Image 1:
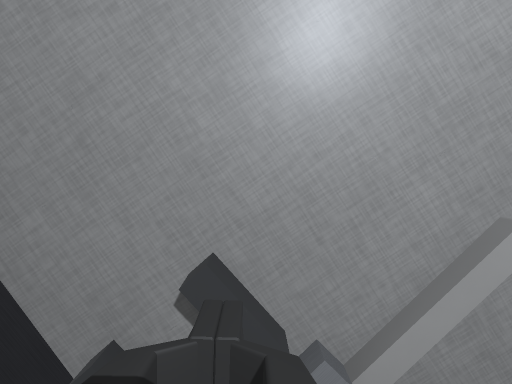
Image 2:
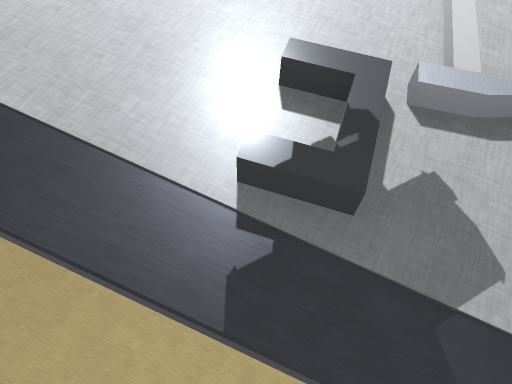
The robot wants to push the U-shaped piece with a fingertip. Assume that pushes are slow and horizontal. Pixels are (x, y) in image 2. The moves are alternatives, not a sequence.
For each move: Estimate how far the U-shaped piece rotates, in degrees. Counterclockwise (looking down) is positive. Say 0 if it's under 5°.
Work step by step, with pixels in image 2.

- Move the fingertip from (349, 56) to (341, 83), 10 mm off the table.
Center of mass: (331, 121)
Looking along the push, its line passes 1 mm right of the center of mass.
That leaves almost no lever to turn it.
Answer: 0

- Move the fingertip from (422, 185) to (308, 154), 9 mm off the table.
Center of mass: (331, 121)
Looking along the push, its line passes 30 mm left of the center of mass.
Pushing on the left turns it clockwise.
Answer: -33

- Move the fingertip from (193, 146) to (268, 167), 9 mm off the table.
Center of mass: (331, 121)
Looking along the push, its line passes 51 mm right of the center of mass.
Pushing on the right turns it counterclockwise.
Answer: 16

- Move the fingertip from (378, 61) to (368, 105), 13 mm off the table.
Center of mass: (331, 121)
Looking along the push, its line passes 24 mm left of the center of mass.
Pushing on the left turns it clockwise.
Answer: -13

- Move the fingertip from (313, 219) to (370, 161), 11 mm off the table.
Center of mass: (331, 121)
Looking along the push, its line passes 41 mm right of the center of mass.
Pushing on the right turns it counterclockwise.
Answer: 24

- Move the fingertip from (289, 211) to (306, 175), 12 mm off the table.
Center of mass: (331, 121)
The line of the push goes through the center of mass.
That leaves almost no lever to turn it.
Answer: 0

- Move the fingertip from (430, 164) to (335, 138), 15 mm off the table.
Center of mass: (331, 121)
Looking along the push, its line passes 16 mm left of the center of mass.
Pushing on the left turns it clockwise.
Answer: -21

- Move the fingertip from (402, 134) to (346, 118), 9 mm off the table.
Center of mass: (331, 121)
Looking along the push, its line passes 14 mm right of the center of mass.
Pushing on the right turns it counterclockwise.
Answer: 15
